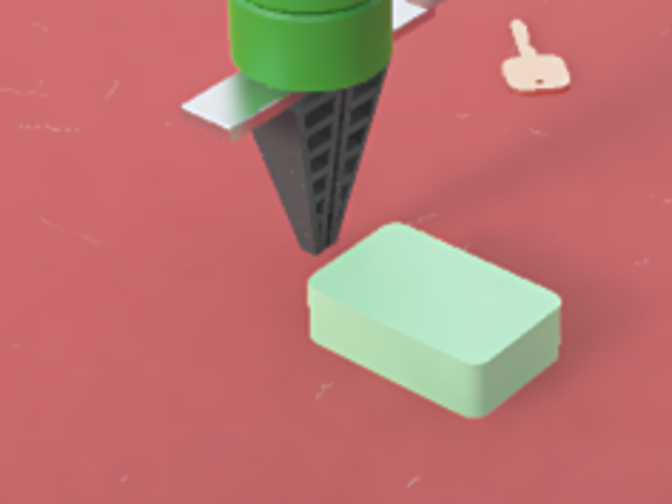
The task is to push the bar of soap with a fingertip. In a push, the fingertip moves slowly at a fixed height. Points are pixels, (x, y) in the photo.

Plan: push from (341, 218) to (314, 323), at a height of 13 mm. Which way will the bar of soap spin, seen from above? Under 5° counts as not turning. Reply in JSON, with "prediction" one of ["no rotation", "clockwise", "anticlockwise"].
{"prediction": "anticlockwise"}
